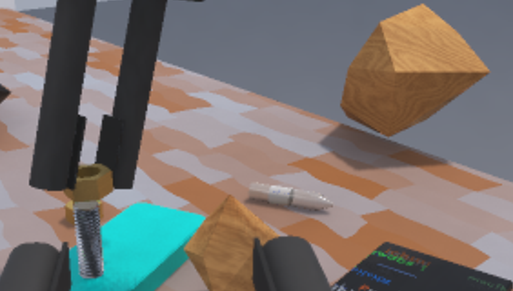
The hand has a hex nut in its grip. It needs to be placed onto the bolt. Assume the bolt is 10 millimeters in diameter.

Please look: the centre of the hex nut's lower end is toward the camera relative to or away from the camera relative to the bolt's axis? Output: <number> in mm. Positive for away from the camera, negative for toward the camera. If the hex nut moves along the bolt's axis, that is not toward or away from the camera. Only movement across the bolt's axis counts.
-1.8

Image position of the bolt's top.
(85, 204)

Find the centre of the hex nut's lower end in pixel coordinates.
(89, 193)

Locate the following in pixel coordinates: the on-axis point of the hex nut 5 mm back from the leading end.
(87, 180)

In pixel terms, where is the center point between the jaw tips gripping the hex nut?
(83, 185)

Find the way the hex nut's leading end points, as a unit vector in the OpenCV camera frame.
[0.07, 0.92, 0.39]

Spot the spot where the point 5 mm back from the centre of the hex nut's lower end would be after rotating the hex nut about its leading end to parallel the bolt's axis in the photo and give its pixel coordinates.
(88, 180)

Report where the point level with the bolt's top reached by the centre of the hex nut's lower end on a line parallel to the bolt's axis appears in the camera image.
(90, 206)
